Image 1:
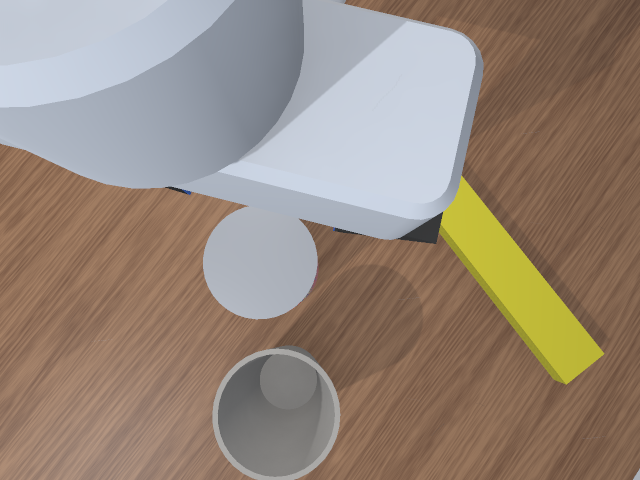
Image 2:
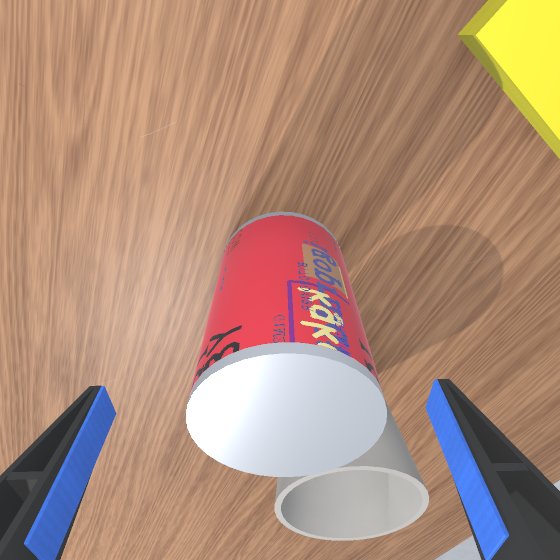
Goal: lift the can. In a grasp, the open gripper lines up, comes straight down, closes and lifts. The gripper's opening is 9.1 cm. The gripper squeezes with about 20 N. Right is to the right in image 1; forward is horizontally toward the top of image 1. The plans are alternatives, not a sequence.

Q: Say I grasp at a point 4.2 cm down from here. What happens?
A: It slips out as the fingers close.

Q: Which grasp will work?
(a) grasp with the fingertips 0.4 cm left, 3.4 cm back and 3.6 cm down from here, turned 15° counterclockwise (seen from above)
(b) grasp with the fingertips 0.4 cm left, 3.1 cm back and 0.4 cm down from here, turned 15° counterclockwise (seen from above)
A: (a)

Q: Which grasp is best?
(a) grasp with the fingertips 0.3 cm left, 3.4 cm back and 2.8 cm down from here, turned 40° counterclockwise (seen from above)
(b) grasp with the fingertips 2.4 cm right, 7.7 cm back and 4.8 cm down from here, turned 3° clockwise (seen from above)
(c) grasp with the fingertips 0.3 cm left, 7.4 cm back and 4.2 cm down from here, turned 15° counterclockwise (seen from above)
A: (a)

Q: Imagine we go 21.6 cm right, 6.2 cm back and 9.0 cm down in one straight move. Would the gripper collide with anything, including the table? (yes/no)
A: yes

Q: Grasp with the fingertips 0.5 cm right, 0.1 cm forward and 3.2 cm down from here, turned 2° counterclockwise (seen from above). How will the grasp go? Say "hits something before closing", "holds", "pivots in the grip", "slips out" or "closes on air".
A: slips out

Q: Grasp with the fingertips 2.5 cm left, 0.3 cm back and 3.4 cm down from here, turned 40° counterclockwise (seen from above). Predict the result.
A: It slips out as the fingers close.

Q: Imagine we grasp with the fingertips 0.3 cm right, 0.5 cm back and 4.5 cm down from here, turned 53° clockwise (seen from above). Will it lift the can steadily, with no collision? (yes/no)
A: no

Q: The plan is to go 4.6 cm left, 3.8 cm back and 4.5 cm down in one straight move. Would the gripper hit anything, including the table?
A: Yes
